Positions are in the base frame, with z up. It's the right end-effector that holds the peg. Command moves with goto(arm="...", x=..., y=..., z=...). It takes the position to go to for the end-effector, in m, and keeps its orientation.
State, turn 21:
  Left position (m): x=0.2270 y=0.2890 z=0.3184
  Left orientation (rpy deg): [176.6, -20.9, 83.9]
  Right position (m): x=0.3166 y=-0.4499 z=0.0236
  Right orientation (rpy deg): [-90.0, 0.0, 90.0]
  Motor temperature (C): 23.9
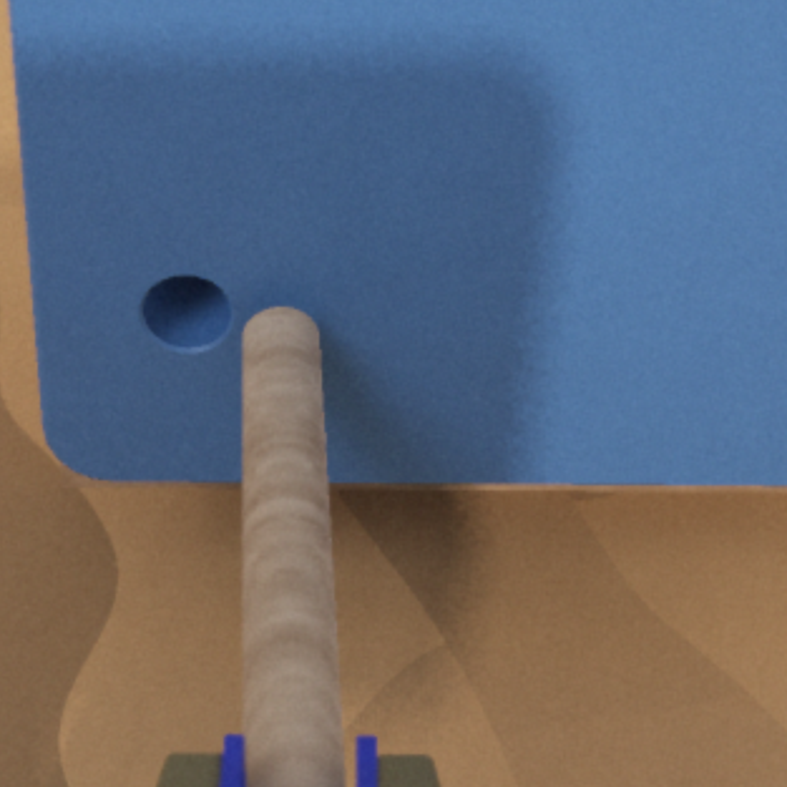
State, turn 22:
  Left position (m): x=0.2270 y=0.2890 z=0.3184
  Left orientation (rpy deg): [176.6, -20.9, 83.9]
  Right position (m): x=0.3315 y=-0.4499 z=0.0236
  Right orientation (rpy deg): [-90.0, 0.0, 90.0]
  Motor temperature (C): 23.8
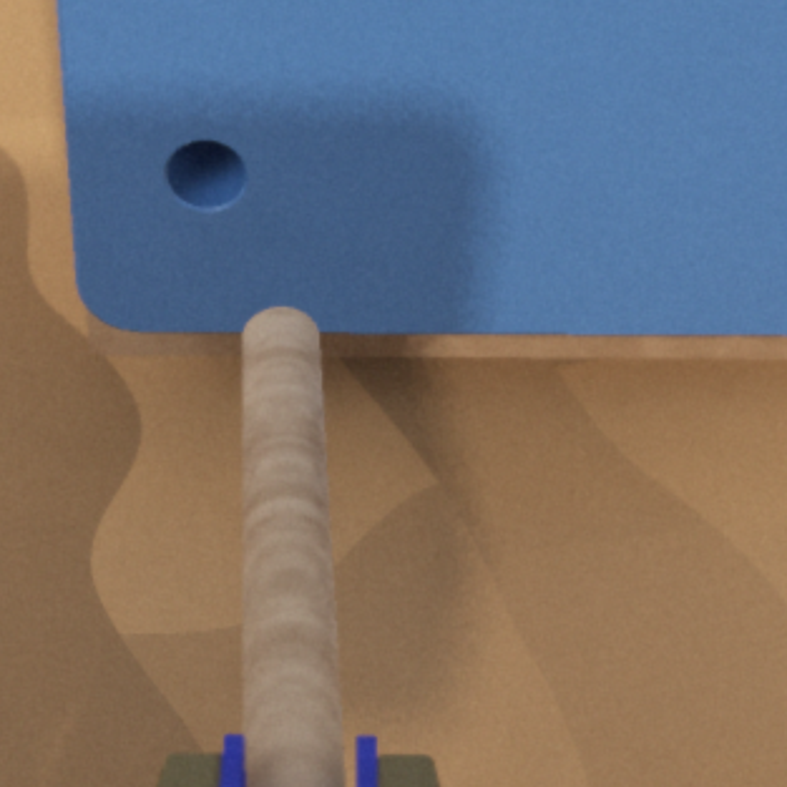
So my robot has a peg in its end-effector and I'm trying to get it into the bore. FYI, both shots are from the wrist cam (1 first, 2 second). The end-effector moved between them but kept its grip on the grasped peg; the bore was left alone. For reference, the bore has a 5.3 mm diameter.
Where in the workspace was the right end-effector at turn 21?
x=0.3166 y=-0.4499 z=0.0236
